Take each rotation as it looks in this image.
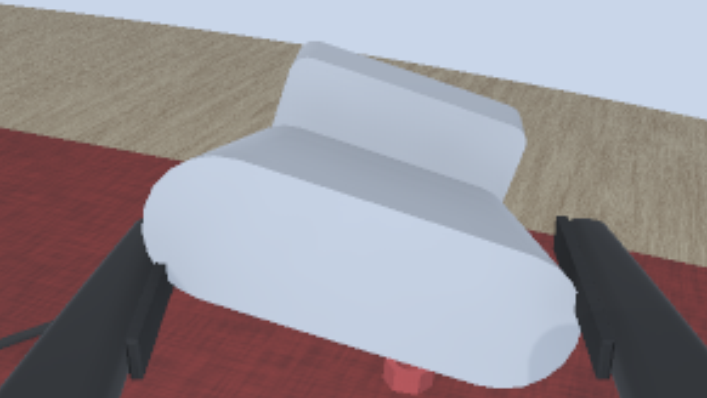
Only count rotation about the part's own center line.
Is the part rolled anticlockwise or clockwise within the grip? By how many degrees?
Clockwise, 18°
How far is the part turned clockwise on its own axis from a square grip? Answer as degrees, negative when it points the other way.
+18
